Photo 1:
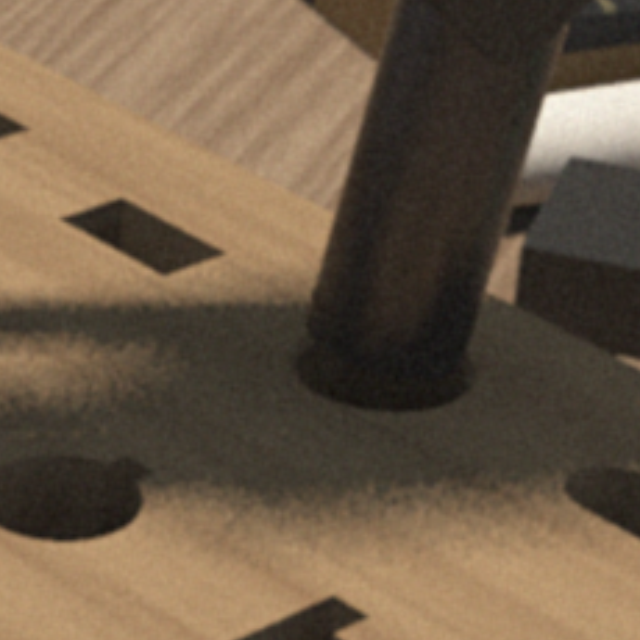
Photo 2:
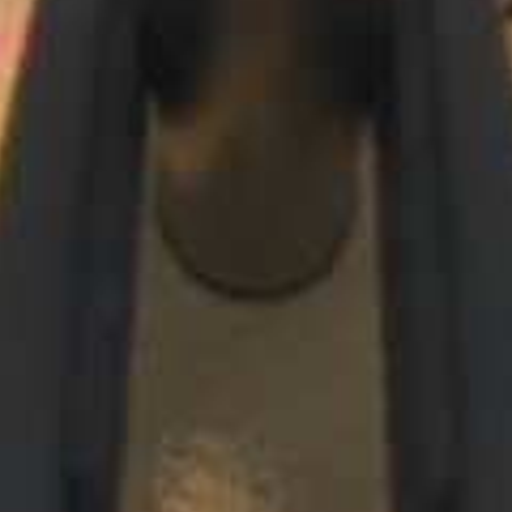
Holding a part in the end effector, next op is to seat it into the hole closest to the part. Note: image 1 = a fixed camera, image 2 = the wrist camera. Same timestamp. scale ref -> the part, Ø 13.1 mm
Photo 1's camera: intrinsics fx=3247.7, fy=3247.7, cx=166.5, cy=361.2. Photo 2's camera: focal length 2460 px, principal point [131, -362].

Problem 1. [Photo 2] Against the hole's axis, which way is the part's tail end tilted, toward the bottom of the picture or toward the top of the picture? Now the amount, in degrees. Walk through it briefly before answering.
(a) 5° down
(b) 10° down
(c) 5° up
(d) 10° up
Bottom at [255, 196]
30 mm back along its center line: [261, 81]
If it were straight, that would be at [260, 172]
The difference has a component of 91.9 px toward the top of the picture
At about 17.49 px/mm, that's 91.9 / 17.49 = 5.3 mm
Its tail end leans asin(5.3 / 30) = 10° that way, so its bottom points toward the bottom of the picture
Final answer: d
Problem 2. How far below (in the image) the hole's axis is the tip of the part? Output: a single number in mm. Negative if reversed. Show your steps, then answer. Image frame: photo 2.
Bottom at [255, 196], hole at [255, 197]
Gap along the axis ≈ 2.4 mm
Pushed straight in, it lands at [255, 197]
Its miss has a component of 0.3 px toward the bottom of the picture
Scale that way ≈ 14.54 px/mm
Offset = 0.3 / 14.54 = 0.0 mm
Final answer: 0.0
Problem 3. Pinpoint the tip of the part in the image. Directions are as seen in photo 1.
[384, 339]
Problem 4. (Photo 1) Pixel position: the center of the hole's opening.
[382, 365]
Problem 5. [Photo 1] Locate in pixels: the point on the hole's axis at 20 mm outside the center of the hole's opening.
[406, 137]
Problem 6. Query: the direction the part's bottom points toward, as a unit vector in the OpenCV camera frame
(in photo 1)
[-0.23, 0.87, 0.43]
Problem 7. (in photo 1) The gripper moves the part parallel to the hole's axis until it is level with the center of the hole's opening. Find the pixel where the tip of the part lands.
[381, 365]
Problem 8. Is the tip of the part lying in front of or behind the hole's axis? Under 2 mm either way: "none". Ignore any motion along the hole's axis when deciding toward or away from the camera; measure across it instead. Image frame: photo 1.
none
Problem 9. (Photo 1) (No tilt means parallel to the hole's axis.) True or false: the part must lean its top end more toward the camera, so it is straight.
True
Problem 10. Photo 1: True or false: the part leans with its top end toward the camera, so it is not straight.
False
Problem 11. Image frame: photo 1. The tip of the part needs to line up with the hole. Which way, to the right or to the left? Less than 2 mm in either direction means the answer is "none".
none
